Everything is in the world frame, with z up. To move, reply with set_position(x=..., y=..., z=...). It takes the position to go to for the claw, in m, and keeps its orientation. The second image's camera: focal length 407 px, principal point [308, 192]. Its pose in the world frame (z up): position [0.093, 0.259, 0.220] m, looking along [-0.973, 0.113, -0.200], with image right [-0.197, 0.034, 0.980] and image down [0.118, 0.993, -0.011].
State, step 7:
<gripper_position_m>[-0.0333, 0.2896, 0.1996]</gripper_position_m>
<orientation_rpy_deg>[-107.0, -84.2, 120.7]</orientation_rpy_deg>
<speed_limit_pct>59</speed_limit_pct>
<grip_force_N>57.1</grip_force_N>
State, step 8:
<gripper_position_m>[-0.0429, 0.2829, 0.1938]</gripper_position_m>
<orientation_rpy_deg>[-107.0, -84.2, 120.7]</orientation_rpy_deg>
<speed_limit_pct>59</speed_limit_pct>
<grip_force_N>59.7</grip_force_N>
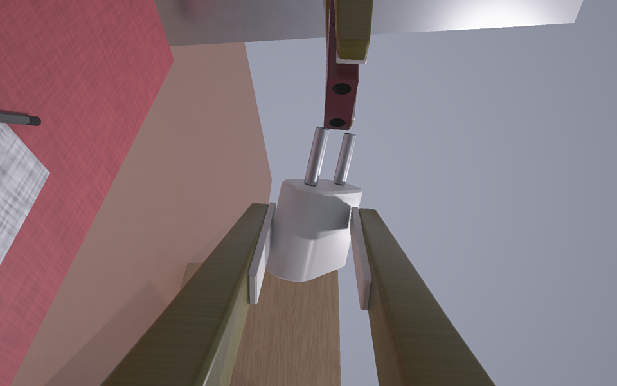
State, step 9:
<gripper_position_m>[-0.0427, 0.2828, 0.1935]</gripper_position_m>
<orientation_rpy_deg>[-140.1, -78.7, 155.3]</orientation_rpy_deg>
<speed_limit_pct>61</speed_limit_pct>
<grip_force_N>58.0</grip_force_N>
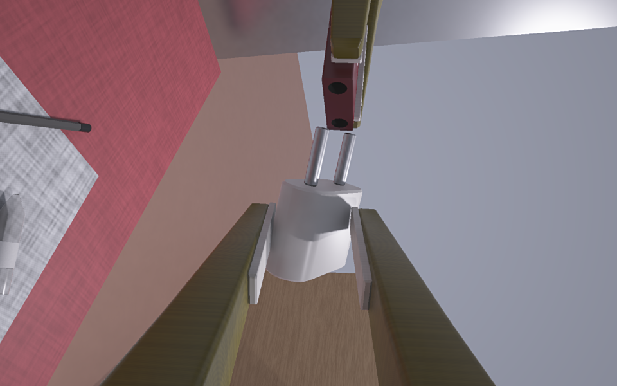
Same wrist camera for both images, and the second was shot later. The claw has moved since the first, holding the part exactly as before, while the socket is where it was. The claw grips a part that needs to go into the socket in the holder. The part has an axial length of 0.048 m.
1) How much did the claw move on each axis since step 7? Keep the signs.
[-0.0094, -0.0068, -0.0061]
